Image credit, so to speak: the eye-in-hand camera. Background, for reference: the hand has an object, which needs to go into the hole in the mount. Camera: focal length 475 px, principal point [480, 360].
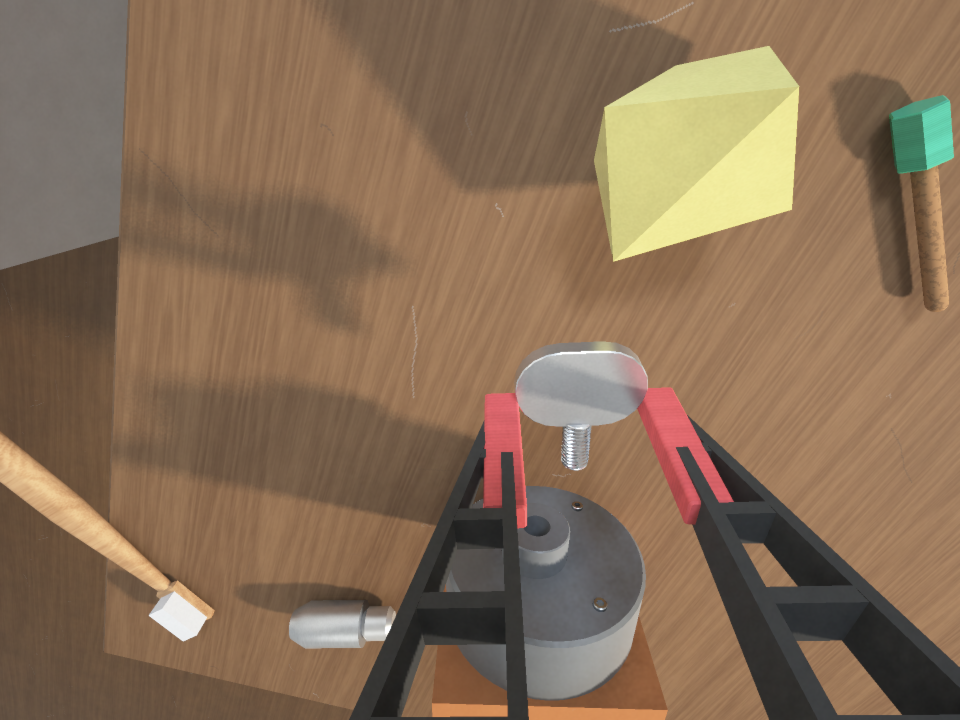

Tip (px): [574, 461]
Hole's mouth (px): [536, 525]
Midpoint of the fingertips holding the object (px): [577, 400]
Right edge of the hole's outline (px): [550, 528]
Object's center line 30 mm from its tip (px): [580, 377]
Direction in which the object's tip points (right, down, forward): [0.06, 0.84, 0.54]
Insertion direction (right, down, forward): [-0.01, 0.90, 0.43]
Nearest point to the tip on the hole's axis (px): [542, 460]
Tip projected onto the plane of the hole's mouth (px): [566, 526]

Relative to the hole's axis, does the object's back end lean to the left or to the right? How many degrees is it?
Left, 2 deg

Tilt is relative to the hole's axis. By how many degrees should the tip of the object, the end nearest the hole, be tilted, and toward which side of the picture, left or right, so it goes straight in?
2° to the left

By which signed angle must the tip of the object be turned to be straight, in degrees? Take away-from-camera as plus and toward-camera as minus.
-8°

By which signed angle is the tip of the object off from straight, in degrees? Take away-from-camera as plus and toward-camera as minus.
+8°
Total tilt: 8 deg
